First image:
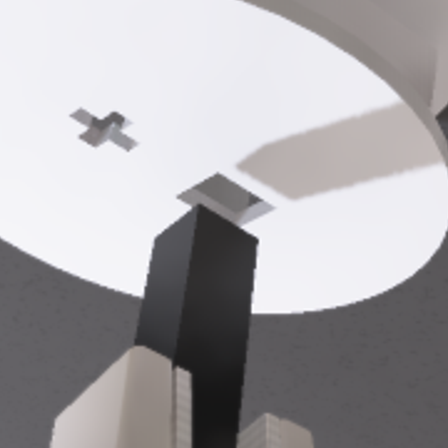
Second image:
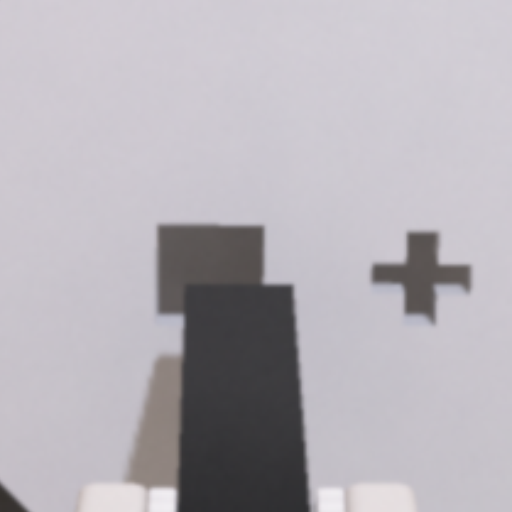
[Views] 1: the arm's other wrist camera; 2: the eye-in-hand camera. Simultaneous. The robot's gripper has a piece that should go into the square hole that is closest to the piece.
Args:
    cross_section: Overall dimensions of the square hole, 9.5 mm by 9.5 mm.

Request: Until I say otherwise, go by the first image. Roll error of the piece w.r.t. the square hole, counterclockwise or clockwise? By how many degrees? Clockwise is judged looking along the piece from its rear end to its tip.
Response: 1° counterclockwise

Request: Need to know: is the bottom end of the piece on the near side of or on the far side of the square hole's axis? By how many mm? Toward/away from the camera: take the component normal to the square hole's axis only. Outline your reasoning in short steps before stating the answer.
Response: The first image: tip at (206, 236), square hole at (225, 202)
The second image: tip at (239, 328), square hole at (210, 276)
Let g be the gap along the axis, d the offset away from the first image's camera, and s the offset to the right in the first image
s ≈ -1.2 mm
In the first image it looks 4.5 mm out along the axis: 0.86 g + 0.52 d = 4.5
In the second image it looks 4.2 mm out along the axis: 0.34 g - 0.8 d + 0.5 s = 4.2
Solving: g = 7.0 mm, d = -3.0 mm
Answer: 3.0 mm to the near side

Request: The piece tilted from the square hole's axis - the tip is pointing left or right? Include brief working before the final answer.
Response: Tip at (206, 236)
10 mm back along its center line: (196, 303)
If it were straight, that would be at (187, 309)
The difference has a component of 7.3 px right
At about 8.75 px/mm, that's 7.3 / 8.75 = 0.8 mm
Its rear end leans asin(0.8 / 10) = 5° that way, so its tip points left
Answer: left

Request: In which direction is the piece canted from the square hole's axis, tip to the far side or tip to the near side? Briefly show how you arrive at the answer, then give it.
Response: Tip at (206, 236)
10 mm back along its center line: (196, 303)
If it were straight, that would be at (187, 309)
The difference has a component of 6.8 px to the near side
At about 3.83 px/mm, that's 6.8 / 3.83 = 1.8 mm
Its rear end leans asin(1.8 / 10) = 10° that way, so its tip points to the far side
Answer: far side
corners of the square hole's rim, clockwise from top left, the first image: (174, 196), (218, 172), (277, 208), (231, 230)
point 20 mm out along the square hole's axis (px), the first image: (188, 346)
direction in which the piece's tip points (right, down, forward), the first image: [0.13, -0.70, 0.70]
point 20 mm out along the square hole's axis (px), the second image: (205, 365)
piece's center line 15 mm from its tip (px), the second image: (241, 436)
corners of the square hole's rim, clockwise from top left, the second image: (156, 223), (264, 225), (262, 327), (155, 325)
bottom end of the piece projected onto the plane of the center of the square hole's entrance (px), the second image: (239, 298)
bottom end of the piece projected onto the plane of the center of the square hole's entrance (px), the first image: (218, 187)
